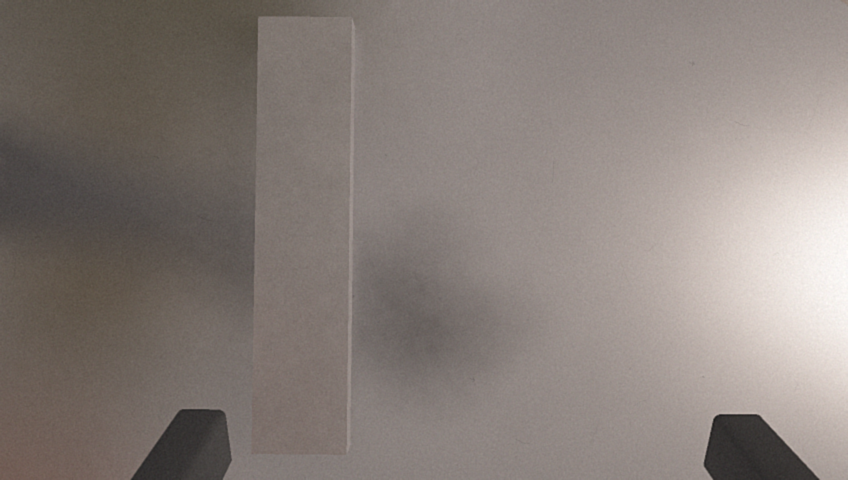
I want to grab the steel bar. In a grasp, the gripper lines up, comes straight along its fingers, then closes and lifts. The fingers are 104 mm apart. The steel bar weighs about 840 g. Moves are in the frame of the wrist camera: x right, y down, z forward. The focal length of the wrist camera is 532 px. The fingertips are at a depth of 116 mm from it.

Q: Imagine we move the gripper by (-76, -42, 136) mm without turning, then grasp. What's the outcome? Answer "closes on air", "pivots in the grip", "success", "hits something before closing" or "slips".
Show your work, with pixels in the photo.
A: Open fingertips: (175, 241) and (394, 243)
Their height above the table: 6 mm
Way in: clear.
The fingers overlap it by 8 mm from their tips.
Width at the pads: 43 mm
Once gripped, the pads press on it head-on.
Weight: about 840 g
Center of mass: (305, 234)
The pads can hold that.
Answer: success

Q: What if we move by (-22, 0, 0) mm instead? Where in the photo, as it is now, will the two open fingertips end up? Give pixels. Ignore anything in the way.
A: (127, 436) and (605, 440)

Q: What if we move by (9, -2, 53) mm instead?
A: (318, 368) and (645, 371)

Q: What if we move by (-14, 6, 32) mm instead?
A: (220, 414) and (595, 418)

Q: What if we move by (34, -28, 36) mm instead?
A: (395, 290) and (759, 293)
